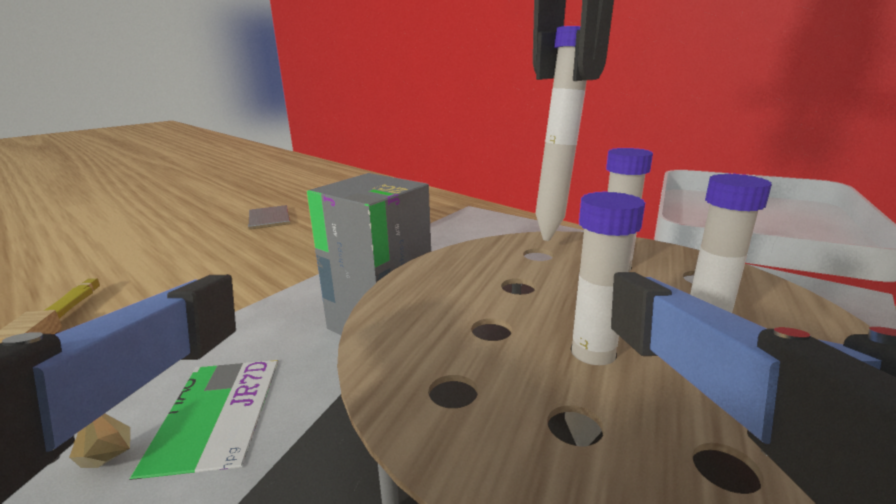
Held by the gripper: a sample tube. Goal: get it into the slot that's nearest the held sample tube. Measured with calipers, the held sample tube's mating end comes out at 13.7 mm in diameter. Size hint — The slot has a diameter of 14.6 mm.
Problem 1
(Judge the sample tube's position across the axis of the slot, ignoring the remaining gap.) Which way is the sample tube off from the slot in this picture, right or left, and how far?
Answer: Right, 3.4 mm
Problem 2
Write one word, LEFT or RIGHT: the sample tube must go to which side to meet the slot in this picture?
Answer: LEFT
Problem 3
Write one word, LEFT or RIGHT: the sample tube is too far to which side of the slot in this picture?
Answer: RIGHT
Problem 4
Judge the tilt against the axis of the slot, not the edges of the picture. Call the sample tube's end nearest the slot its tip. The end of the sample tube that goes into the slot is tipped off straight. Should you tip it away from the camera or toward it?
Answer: away
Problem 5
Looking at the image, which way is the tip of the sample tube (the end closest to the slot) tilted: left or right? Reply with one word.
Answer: left
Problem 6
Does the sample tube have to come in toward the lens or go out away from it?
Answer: in
